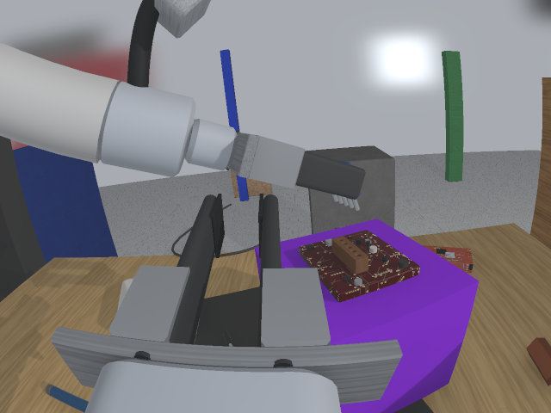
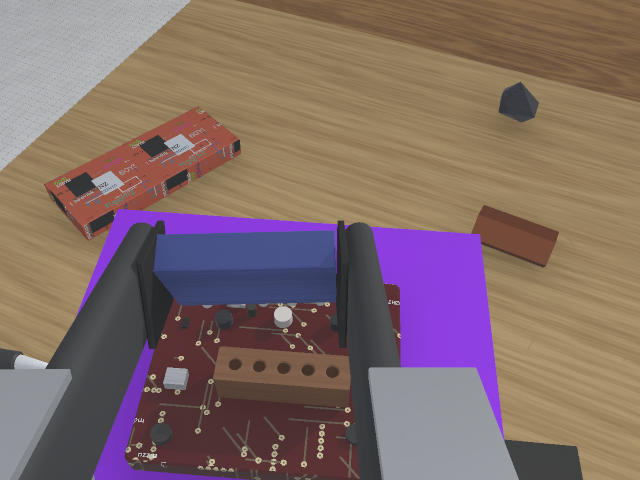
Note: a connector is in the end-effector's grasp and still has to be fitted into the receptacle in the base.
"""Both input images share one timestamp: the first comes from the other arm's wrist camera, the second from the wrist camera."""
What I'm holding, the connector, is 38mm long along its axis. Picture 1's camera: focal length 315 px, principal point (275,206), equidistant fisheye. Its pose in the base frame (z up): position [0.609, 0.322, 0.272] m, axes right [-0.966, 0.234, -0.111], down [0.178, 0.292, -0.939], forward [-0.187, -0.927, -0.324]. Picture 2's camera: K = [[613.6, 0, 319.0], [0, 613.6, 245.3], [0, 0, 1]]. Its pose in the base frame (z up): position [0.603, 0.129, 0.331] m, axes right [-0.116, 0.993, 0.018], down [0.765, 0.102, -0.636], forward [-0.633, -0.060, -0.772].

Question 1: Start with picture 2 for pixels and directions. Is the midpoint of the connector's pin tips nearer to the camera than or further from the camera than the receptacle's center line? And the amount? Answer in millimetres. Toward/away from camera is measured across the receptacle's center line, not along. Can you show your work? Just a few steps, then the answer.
Picture 2: bottom at (263,301), receptacle at (283,367)
Picture 1: bottom at (346,205), receptacle at (349,247)
Let g be the gap along the axis, d the offset away from picture 2's camera, and s the offset to the right in picture 2
s ≈ -4.4 mm
In picture 2 it looks 18.6 mm out along the axis: 0.47 g + 0.88 d + 0.02 s = 18.6
In picture 1 it looks 33.8 mm out along the axis: 0.89 g + 0.28 d - 0.36 s = 33.8
Solving: g = 35.5 mm, d = 2.3 mm
Answer: 2.3 mm further
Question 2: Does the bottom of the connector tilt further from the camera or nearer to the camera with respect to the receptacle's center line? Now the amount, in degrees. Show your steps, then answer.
Bottom at (263,301)
30 mm back along its center line: (249,263)
If it were straight, that would be at (257,232)
The difference has a component of 26.7 px nearer to the camera
At about 3.19 px/mm, that's 26.7 / 3.19 = 8.4 mm
Its rear end leans asin(8.4 / 30) = 16° that way, so its bottom points further from the camera
Answer: 16° further
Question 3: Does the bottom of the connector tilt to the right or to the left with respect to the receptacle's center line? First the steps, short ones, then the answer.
Bottom at (263,301)
30 mm back along its center line: (249,263)
If it were straight, that would be at (257,232)
The difference has a component of 9.8 px to the left
At about 4.16 px/mm, that's 9.8 / 4.16 = 2.4 mm
Its rear end leans asin(2.4 / 30) = 5° that way, so its bottom points to the right
Answer: right
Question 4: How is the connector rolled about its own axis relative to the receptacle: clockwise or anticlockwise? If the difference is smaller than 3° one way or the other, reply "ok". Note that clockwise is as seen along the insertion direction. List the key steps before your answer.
Across its bottom, its midline runs from (202,303) to (325,300)
Matched to the receptacle, that would run from (202,297) to (325,305)
So it's rolled about 5° anticlockwise
Answer: anticlockwise
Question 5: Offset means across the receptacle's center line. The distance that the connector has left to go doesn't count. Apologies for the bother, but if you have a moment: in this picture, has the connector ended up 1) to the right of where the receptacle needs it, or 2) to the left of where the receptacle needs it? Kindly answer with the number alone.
2
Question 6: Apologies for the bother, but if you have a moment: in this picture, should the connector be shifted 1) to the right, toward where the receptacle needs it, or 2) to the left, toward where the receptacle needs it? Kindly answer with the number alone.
1
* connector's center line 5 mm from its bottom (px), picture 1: (344,199)
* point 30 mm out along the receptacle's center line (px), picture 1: (348,213)
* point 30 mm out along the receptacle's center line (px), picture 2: (280,317)
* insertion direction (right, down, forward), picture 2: [-0.02, 0.64, 0.77]
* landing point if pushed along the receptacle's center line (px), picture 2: (269,363)
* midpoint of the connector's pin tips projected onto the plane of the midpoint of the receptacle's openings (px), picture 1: (347,244)
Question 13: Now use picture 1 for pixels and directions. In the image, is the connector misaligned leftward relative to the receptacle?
Yes
